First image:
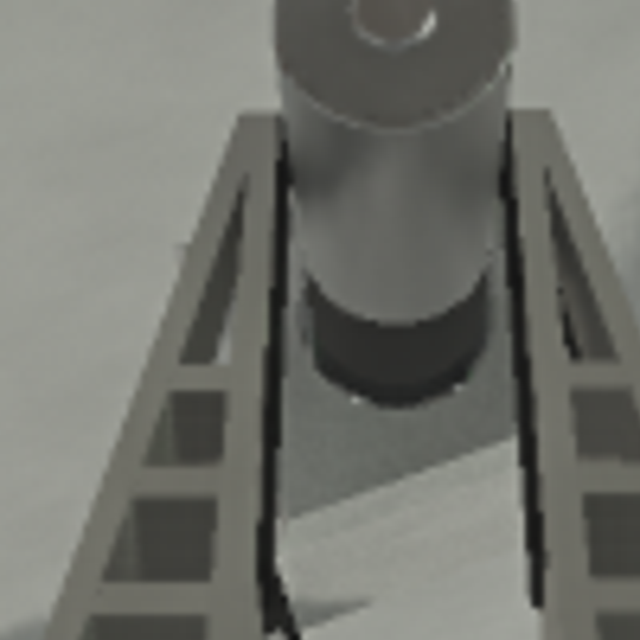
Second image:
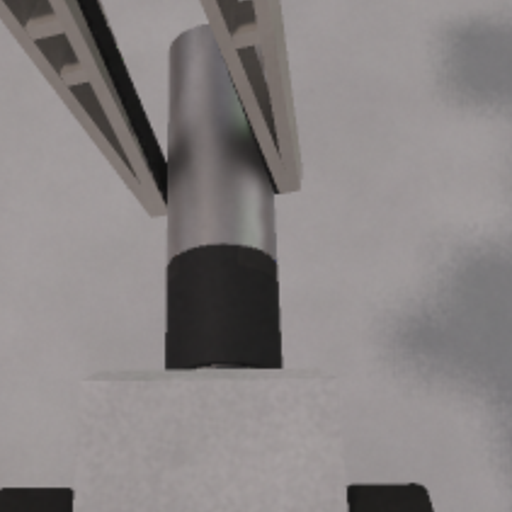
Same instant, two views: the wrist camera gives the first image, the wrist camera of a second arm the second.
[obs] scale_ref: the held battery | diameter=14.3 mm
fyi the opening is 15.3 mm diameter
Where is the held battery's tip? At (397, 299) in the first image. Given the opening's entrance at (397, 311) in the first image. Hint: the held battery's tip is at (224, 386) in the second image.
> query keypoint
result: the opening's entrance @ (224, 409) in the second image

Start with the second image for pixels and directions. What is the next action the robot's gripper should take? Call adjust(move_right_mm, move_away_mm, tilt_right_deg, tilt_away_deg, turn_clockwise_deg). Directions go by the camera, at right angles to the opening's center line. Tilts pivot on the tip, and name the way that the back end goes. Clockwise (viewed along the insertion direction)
adjust(0.0, -0.1, 0, 0, 0)
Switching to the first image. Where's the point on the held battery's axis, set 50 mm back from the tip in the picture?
(393, 17)
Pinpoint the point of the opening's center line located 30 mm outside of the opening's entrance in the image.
(395, 170)
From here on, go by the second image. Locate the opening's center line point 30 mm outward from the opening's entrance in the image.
(220, 187)
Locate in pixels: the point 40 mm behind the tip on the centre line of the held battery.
(219, 108)
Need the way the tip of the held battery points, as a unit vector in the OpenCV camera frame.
[0.01, 0.81, -0.59]
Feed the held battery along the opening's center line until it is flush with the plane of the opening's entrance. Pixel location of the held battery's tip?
(224, 409)
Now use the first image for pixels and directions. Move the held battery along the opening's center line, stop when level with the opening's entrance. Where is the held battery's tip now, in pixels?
(397, 310)
